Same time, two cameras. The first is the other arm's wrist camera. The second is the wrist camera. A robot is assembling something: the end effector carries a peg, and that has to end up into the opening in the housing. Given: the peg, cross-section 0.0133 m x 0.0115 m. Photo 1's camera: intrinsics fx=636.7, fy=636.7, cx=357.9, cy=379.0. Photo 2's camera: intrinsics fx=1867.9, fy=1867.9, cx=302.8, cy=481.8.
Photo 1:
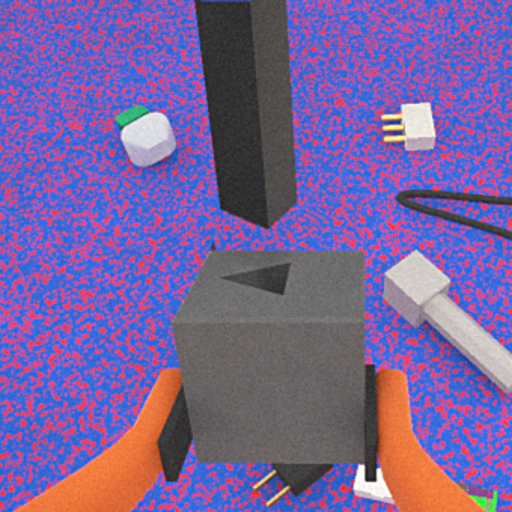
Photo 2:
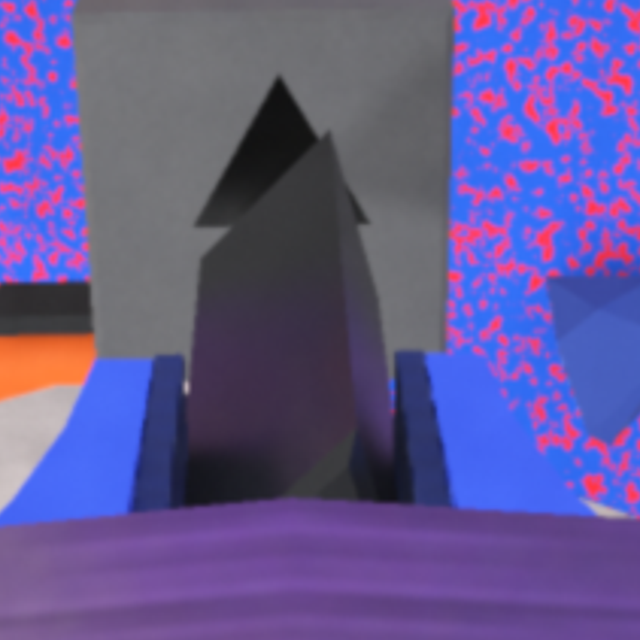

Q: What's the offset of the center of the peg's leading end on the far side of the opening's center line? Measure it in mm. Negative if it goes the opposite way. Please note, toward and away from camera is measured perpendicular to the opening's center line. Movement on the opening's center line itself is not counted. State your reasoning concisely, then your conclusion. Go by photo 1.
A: Photo 1: tip at [262, 217], opening at [264, 277]
Photo 2: tip at [302, 225], opening at [280, 176]
Let g be the gap along the axis, d the offset away from photo 1's camera, and s the offset to the right in photo 1
s ≈ 0.6 mm
In photo 1 it looks 10.0 mm out along the axis: 0.91 g + 0.41 d = 10.0
In photo 2 it looks 1.5 mm across the axis (right is positive): 0.99 d + 0.17 s = 1.5
Solving: g = 10.4 mm, d = 1.4 mm
Final answer: 1.4
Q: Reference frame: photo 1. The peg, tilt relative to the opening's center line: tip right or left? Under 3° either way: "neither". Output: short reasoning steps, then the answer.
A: Tip at [262, 217]
30 mm back along its center line: [244, 11]
If it were straight, that would be at [244, 11]
The difference has a component of 0.0 px right
At about 7.11 px/mm, that's 0.0 / 7.11 = 0.0 mm
Its tail end leans asin(0.0 / 30) = 0° that way
Final answer: neither
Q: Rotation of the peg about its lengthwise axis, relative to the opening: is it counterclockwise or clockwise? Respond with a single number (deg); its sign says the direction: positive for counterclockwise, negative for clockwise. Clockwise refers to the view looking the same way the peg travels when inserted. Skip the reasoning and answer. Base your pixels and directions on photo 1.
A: -15
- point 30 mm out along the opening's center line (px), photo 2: [282, 329]
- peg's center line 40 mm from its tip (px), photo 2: [313, 484]
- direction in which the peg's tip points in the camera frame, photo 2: [-0.01, -0.46, 0.89]
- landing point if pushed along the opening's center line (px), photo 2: [301, 179]
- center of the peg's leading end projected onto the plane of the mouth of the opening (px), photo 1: [267, 274]
